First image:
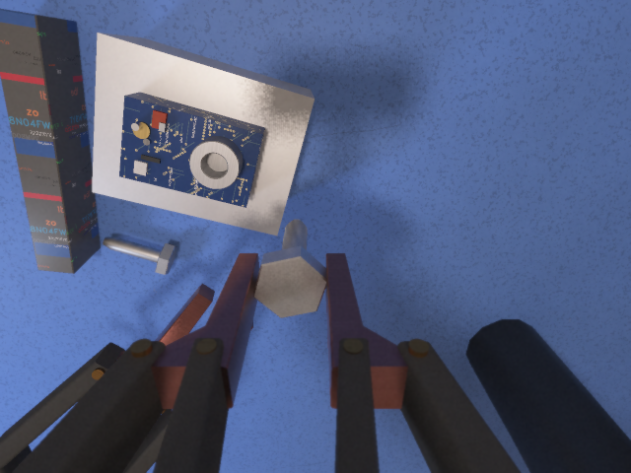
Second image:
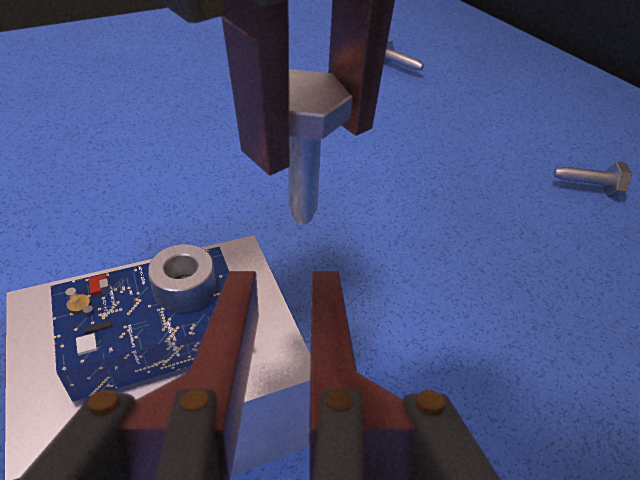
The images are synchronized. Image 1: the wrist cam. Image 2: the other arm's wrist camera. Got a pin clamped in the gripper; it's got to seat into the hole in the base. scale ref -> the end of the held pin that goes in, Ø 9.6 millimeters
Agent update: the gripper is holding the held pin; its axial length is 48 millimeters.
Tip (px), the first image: (296, 225)
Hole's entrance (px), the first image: (214, 166)
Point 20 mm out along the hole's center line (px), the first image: (204, 179)
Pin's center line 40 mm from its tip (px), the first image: (291, 276)
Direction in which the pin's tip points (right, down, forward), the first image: [0.00, -0.46, 0.89]
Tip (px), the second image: (302, 218)
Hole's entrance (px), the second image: (180, 266)
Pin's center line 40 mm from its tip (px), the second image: (305, 115)
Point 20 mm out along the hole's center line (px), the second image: (173, 223)
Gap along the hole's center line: 19 mm
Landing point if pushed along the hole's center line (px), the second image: (300, 258)
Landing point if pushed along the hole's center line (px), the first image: (296, 208)
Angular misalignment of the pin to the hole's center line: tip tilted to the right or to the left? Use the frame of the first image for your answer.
Right
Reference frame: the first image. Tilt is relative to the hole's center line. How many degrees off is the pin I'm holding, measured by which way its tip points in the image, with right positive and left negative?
2°
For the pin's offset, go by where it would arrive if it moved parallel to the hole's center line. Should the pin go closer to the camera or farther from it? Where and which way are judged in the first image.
Closer
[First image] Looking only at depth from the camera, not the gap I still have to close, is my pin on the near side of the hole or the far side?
It's on the far side.
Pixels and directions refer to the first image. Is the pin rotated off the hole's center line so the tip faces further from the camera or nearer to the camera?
Nearer
